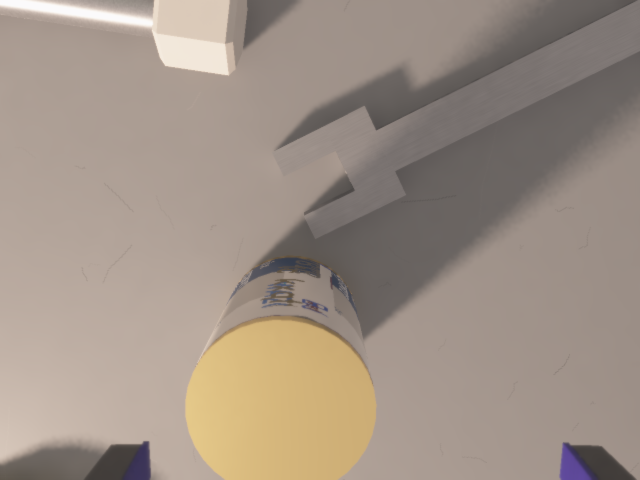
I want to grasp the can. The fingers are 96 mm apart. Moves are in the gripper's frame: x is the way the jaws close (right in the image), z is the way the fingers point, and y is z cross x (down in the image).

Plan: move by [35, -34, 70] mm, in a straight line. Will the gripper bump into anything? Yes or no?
No

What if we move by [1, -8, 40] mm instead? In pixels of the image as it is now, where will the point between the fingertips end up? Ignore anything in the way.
[350, 358]

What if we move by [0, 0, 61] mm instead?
[343, 356]

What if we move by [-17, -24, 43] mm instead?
[292, 303]

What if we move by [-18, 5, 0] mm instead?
[278, 476]
